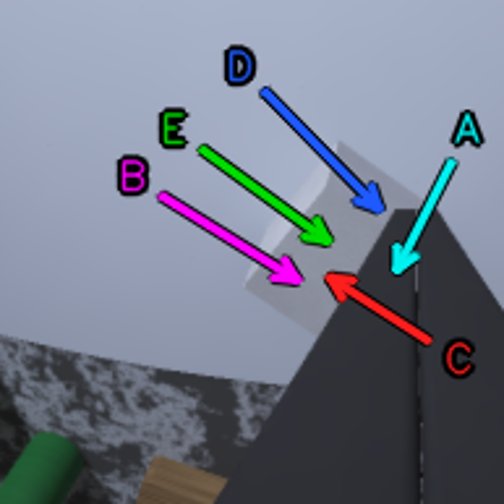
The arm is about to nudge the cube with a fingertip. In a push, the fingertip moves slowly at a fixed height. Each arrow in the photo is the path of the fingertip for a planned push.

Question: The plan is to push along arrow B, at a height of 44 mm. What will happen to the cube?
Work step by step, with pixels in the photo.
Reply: The push goes from (162, 196) to (296, 279).
In the photo, it goes mostly right.
The center of mass is at (347, 248). Projected to the push's height, it's at (343, 272).
The push's line passes below the center of mass.
Pushing right, below the center of mass, turns it counterclockwise.
Answer: It slides, and turns counterclockwise by about 25° (seen from above).
